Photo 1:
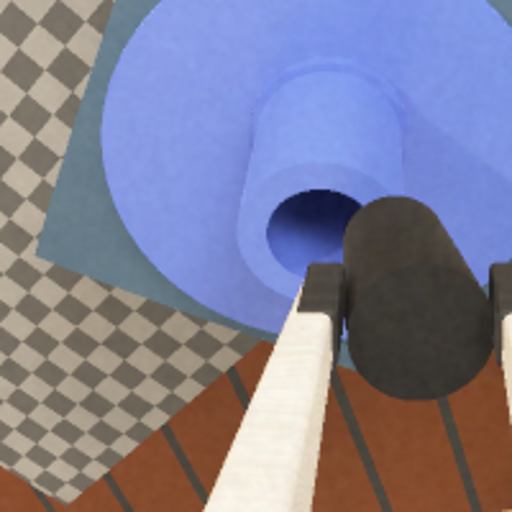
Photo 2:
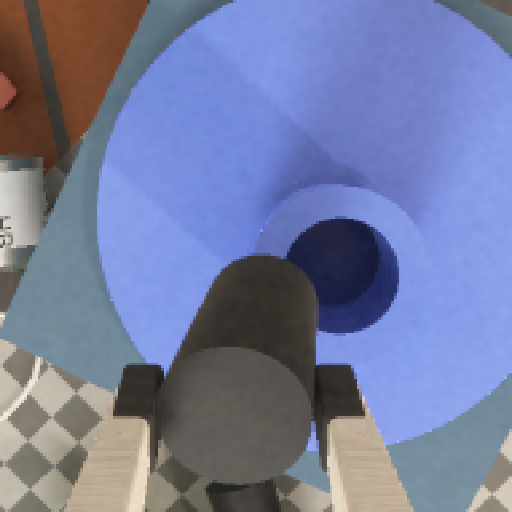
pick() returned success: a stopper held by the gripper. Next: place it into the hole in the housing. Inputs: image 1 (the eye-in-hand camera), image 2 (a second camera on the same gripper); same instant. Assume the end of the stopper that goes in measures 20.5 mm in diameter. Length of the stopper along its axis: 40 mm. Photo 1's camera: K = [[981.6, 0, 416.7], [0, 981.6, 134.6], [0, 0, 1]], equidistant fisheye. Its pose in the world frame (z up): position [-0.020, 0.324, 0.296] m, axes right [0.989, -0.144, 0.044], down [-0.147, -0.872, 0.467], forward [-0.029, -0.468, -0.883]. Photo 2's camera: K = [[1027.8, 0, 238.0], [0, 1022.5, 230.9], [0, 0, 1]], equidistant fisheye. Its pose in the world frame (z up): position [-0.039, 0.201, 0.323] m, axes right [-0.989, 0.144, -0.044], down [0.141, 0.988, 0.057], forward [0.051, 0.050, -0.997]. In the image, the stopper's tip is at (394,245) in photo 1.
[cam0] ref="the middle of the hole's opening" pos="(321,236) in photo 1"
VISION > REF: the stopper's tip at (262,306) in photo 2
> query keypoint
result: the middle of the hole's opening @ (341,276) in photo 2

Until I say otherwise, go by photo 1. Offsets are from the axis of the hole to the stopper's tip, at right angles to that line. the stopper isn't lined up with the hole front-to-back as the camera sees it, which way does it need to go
back, away from the camera
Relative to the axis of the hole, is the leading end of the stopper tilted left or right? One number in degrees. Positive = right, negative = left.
-3.9
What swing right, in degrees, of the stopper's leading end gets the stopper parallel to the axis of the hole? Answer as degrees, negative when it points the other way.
3.9
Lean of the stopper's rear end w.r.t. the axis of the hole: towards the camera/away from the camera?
towards
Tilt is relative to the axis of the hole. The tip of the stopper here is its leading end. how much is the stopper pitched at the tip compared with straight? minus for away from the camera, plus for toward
-15.5°
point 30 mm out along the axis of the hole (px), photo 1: (314,335)
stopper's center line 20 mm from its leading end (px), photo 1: (406,285)
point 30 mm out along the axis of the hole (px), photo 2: (352,296)
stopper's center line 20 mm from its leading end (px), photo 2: (249,356)
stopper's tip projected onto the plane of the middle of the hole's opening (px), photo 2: (263,299)
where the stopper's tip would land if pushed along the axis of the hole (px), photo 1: (393,216)
